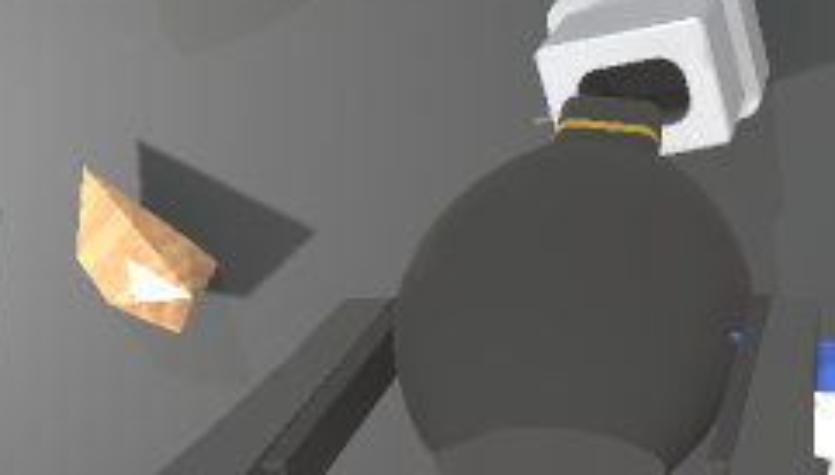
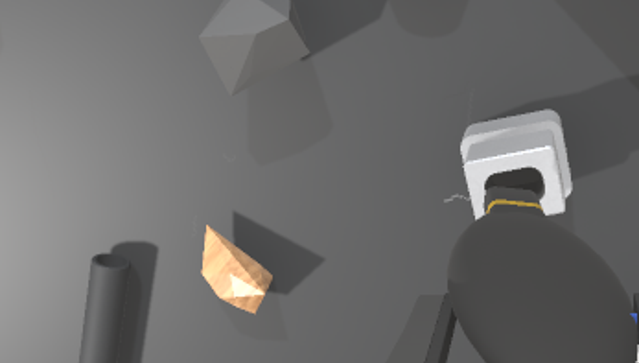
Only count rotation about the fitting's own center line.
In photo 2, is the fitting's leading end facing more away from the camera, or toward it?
away
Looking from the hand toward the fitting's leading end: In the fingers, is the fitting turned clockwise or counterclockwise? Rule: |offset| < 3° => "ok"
clockwise
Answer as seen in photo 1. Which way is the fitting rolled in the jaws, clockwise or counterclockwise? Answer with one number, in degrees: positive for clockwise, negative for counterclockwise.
8
